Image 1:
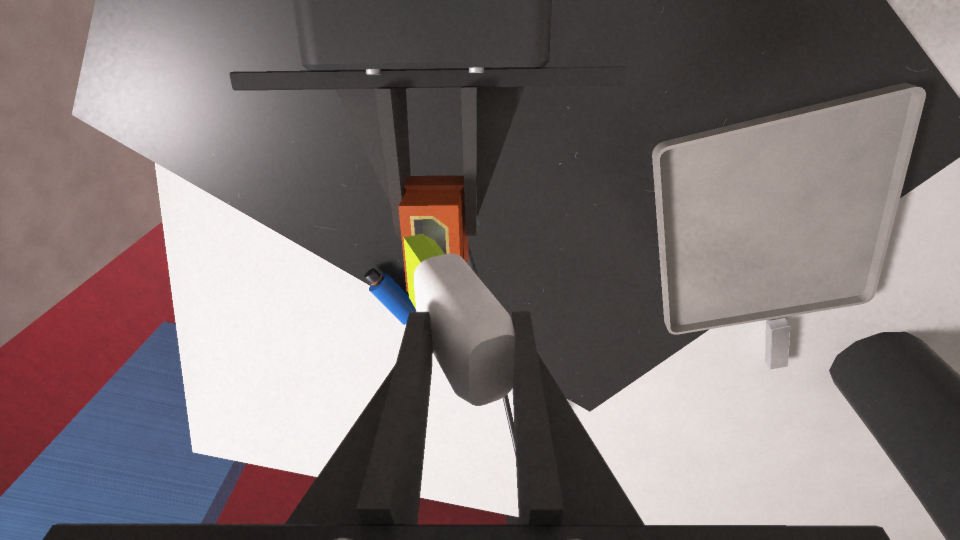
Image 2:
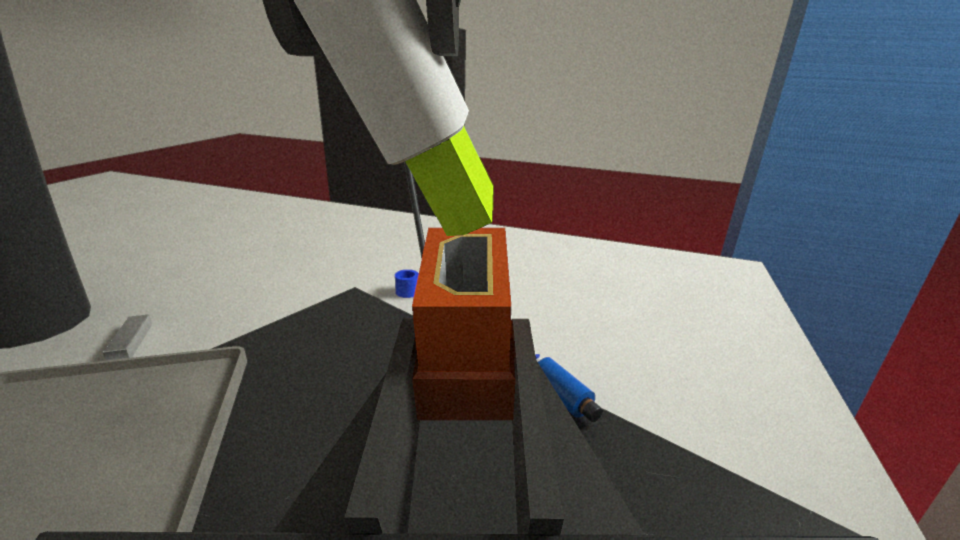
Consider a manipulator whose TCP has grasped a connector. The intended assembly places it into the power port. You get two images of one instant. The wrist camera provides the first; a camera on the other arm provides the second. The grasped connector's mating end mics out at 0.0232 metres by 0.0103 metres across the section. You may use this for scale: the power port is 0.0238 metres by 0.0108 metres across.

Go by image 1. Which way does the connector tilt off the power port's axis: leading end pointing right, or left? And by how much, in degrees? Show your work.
Leading end at (421, 264)
50 mm back along its center line: (486, 362)
If it were straight, that would be at (393, 356)
The difference has a component of 92.2 px right
At about 4.12 px/mm, that's 92.2 / 4.12 = 22.4 mm
Its rear end leans asin(22.4 / 50) = 27° that way, so its leading end points left
=> left, 27 deg
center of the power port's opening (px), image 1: (431, 250)
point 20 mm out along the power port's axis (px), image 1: (424, 275)
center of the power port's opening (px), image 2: (464, 261)
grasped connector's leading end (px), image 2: (471, 212)
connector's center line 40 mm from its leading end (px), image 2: (374, 26)
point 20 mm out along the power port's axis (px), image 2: (462, 182)
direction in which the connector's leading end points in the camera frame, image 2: [0.44, 0.80, 0.40]
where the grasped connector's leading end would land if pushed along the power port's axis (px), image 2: (472, 263)
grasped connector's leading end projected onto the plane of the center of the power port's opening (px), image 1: (425, 248)
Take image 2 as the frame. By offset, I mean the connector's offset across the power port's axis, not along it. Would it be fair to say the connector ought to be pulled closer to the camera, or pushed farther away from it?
pushed
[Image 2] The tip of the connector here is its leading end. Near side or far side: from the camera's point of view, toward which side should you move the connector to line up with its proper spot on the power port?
Far side
